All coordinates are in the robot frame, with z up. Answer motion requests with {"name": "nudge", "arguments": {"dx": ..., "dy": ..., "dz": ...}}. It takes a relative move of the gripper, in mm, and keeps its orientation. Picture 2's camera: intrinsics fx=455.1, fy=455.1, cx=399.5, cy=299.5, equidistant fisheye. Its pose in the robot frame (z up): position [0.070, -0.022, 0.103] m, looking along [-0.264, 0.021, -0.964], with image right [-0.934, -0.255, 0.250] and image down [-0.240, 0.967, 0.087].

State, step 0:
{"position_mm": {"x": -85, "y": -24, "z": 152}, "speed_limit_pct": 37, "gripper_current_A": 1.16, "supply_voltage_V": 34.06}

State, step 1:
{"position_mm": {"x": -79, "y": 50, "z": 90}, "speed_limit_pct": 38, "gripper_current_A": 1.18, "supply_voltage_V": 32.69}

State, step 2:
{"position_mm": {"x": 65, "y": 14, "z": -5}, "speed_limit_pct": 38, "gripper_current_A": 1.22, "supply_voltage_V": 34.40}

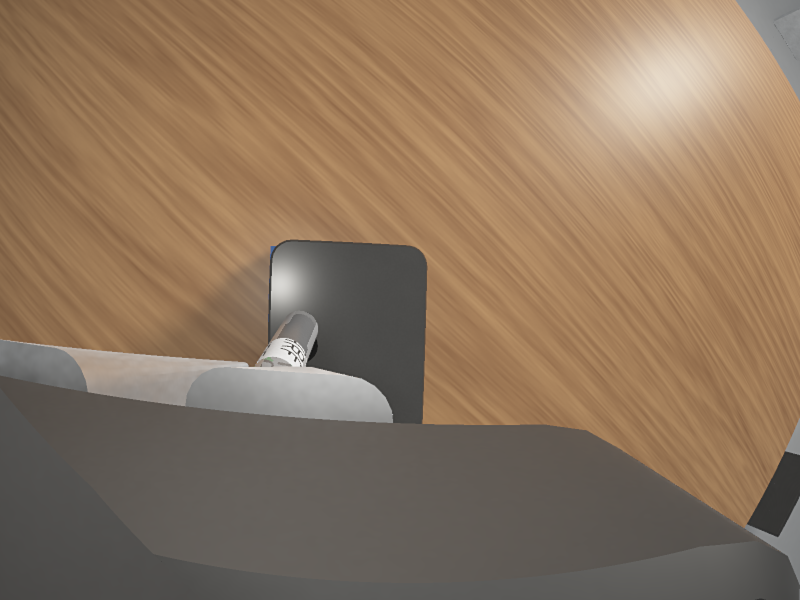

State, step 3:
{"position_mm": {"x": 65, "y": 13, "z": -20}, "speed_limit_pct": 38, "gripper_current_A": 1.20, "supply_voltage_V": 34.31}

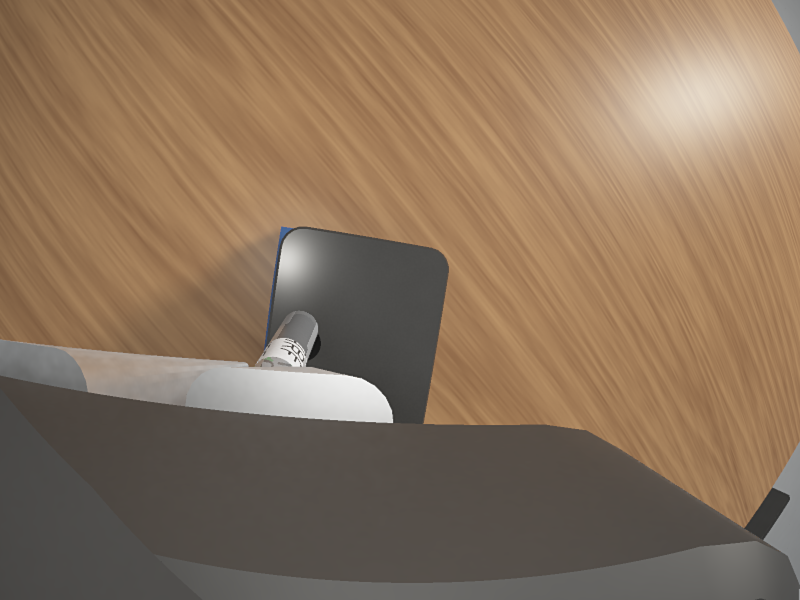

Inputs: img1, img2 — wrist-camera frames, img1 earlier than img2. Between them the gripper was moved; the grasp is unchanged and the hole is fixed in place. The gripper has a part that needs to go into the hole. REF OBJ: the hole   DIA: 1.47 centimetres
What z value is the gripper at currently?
-20
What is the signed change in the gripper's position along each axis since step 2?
{"x": 0, "y": -1, "z": -15}
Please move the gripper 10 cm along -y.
{"name": "nudge", "arguments": {"dx": 0, "dy": -100, "dz": 0}}
